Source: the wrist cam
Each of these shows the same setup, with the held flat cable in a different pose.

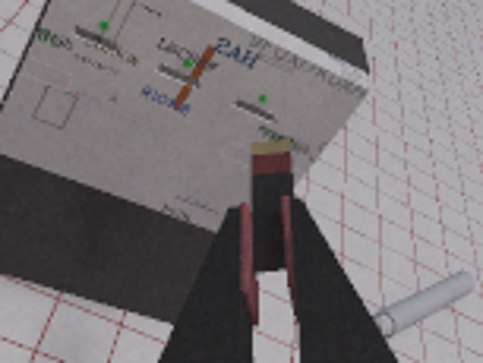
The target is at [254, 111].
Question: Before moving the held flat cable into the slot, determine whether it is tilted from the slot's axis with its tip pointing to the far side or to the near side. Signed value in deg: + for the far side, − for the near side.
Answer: 0
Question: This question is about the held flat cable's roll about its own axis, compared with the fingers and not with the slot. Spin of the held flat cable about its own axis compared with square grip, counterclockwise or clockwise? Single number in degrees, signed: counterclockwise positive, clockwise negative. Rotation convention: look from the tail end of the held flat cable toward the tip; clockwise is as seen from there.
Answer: -3
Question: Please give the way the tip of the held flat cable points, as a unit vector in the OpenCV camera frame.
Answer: [-0.10, -0.66, 0.75]

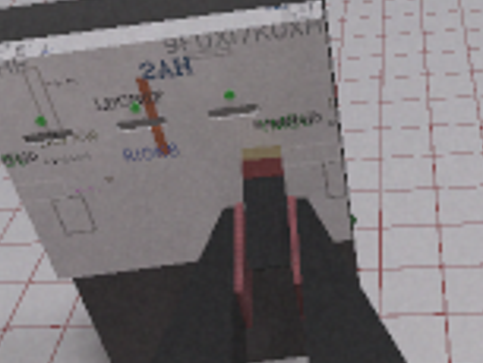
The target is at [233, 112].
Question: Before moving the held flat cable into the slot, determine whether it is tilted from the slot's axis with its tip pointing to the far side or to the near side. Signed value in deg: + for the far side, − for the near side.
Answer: 0
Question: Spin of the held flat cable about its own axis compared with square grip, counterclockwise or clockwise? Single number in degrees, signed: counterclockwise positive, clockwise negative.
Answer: -6
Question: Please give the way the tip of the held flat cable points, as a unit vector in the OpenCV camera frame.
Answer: [-0.14, -0.61, 0.78]

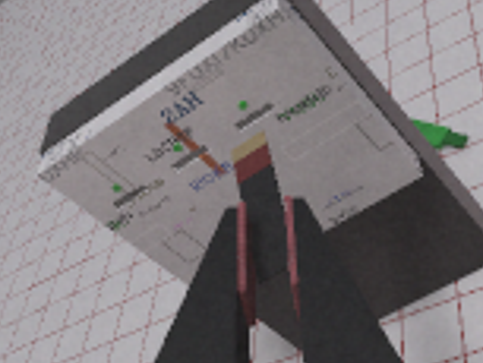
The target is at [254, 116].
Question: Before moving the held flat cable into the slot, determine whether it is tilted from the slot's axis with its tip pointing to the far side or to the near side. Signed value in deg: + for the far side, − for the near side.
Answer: -2
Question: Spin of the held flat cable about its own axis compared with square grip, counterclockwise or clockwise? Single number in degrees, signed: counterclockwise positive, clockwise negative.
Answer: 25
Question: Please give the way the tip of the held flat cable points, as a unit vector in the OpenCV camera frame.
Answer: [-0.24, -0.67, 0.70]

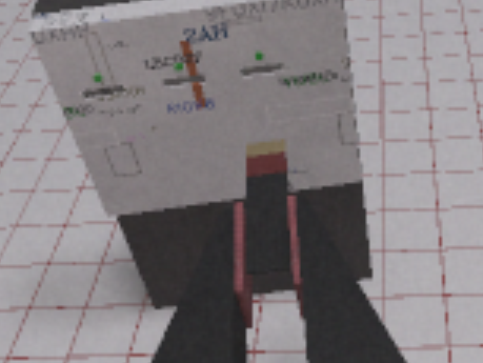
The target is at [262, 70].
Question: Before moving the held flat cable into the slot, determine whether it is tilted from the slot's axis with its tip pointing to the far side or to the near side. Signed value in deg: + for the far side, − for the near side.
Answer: 0
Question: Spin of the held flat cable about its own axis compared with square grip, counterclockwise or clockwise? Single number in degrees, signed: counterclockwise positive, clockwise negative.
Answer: 0
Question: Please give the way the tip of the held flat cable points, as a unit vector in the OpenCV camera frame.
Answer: [-0.10, -0.66, 0.75]

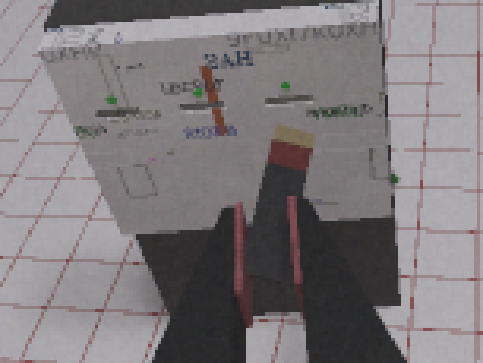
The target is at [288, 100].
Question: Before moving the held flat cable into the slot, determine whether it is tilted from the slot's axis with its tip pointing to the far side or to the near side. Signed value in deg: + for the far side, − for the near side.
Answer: -6
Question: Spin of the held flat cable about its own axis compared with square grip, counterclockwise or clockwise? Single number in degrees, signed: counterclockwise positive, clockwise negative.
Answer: -18
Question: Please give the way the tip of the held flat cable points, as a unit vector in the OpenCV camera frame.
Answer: [0.13, -0.76, 0.63]

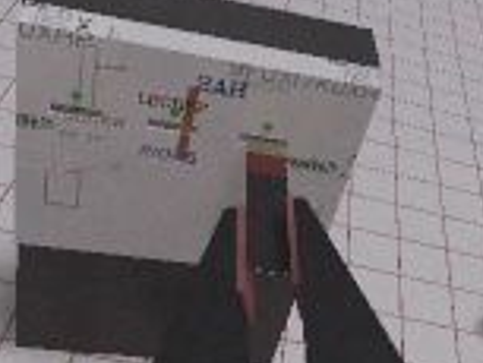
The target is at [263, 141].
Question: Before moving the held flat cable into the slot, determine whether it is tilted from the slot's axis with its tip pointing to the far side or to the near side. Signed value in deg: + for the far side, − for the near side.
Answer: 0
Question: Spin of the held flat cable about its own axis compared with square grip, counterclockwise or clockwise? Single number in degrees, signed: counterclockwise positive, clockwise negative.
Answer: -22
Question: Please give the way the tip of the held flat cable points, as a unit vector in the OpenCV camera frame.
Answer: [-0.10, -0.66, 0.75]

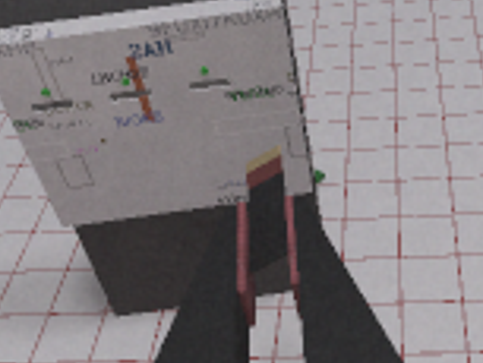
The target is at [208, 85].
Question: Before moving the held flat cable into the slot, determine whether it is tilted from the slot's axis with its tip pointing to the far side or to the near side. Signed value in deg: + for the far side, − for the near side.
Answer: 8
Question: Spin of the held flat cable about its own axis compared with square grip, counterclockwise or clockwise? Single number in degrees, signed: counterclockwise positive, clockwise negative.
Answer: 23
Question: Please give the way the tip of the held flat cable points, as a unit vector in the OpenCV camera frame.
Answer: [-0.12, -0.54, 0.83]

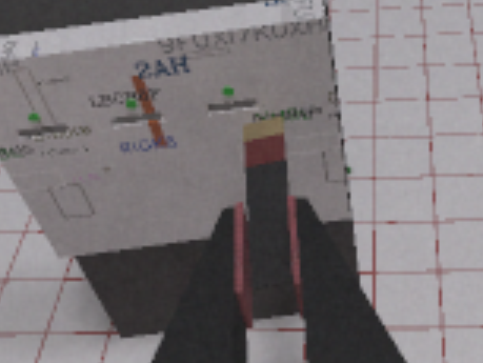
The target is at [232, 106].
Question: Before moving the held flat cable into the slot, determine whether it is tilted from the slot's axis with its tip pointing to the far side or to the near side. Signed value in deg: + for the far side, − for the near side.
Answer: -11
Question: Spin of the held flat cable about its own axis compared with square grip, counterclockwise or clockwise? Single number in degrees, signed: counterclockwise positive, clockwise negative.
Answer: 9
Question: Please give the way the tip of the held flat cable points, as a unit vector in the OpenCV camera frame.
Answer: [-0.11, -0.85, 0.52]
